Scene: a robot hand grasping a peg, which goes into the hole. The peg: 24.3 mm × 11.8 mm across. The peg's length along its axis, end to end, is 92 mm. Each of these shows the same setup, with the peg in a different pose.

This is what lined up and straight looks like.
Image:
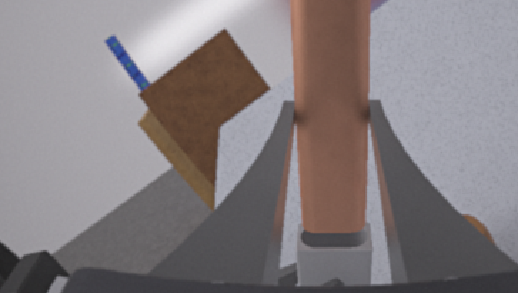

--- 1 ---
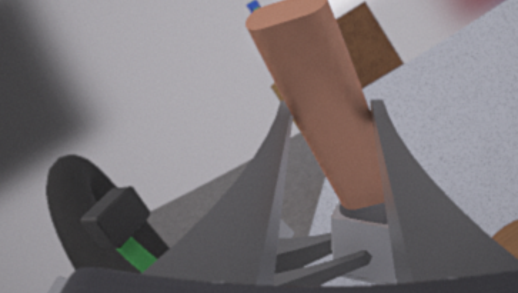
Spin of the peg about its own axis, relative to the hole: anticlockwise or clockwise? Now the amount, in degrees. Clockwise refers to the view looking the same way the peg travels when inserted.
Anticlockwise, 19°

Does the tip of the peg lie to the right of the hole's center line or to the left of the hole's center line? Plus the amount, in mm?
0 mm

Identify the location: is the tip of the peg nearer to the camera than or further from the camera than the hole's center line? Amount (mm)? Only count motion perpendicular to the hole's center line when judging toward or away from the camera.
0 mm

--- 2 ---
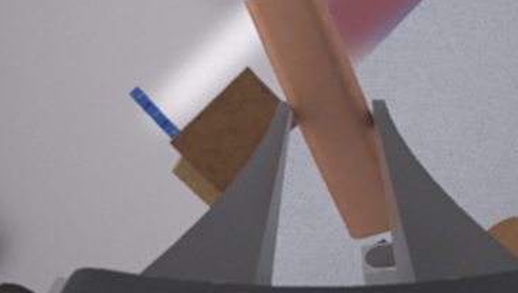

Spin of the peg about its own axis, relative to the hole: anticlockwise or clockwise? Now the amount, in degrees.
Clockwise, 5°

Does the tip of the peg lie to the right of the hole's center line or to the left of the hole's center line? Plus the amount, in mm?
Left, 5 mm

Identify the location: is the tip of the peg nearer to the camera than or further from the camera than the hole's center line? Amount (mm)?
0 mm
